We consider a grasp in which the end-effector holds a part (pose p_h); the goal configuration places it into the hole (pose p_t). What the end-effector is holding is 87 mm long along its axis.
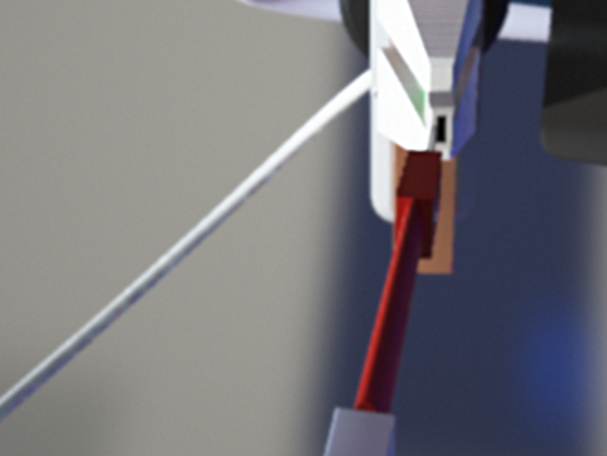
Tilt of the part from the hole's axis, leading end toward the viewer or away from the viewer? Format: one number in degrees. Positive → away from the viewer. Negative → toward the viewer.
1.4
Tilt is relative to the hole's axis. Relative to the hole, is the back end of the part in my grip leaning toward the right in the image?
No
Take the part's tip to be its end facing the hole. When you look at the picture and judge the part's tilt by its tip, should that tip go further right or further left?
The tip should go further left.
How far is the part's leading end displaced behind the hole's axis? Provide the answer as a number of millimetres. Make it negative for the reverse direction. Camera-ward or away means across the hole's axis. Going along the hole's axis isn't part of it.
-1.4
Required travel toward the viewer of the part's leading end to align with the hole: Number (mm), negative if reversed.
-1.4
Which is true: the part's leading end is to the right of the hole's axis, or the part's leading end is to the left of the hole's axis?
Left
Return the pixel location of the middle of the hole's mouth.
(441, 129)
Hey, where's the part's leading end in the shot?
(433, 136)
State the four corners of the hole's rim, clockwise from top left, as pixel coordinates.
(437, 116), (446, 116), (445, 142), (436, 142)
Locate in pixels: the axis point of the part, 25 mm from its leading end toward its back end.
(414, 222)
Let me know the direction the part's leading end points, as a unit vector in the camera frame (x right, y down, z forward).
[0.15, -0.34, 0.93]
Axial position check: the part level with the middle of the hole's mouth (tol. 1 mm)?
No
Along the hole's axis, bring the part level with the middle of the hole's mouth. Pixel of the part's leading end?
(432, 122)
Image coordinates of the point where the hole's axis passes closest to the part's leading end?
(443, 143)
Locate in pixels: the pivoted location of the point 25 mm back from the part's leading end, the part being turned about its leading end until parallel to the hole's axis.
(442, 225)
